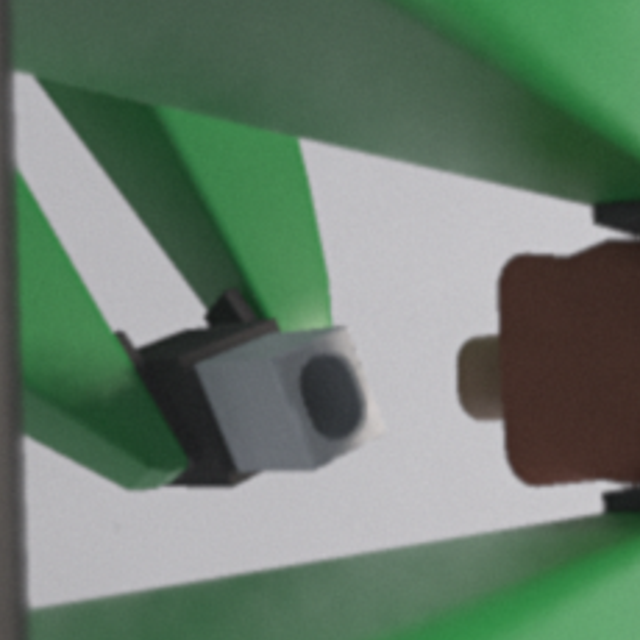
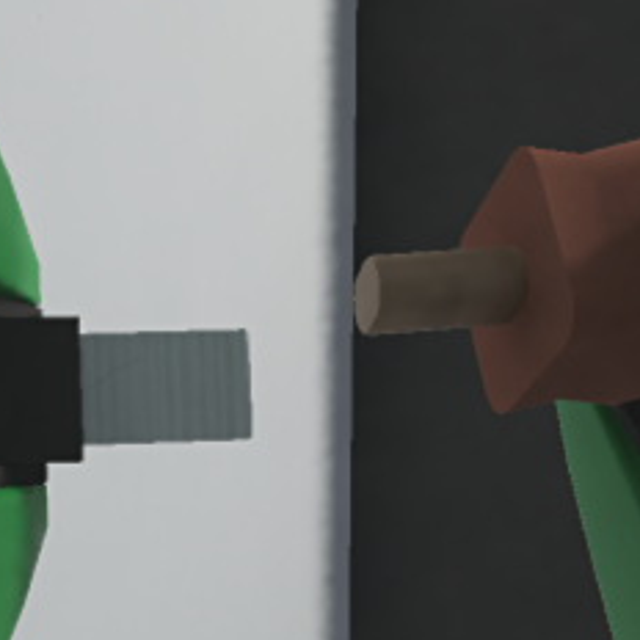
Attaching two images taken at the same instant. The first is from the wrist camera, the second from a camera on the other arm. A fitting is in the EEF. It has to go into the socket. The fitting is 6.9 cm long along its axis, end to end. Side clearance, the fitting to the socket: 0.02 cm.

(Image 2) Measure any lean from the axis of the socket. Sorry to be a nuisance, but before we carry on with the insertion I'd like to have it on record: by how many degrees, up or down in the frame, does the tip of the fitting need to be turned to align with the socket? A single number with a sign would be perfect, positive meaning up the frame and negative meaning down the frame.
+3°
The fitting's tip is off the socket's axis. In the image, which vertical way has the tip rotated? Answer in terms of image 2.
Down
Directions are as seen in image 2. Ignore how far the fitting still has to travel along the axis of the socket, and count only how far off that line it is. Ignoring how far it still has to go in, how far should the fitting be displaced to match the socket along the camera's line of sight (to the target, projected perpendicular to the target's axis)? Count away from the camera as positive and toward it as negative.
-2.7 mm
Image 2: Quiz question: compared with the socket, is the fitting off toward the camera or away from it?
Away from it
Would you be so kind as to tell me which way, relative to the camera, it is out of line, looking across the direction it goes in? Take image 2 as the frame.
Away from the camera
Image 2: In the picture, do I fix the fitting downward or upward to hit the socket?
Fix it downward in the picture.
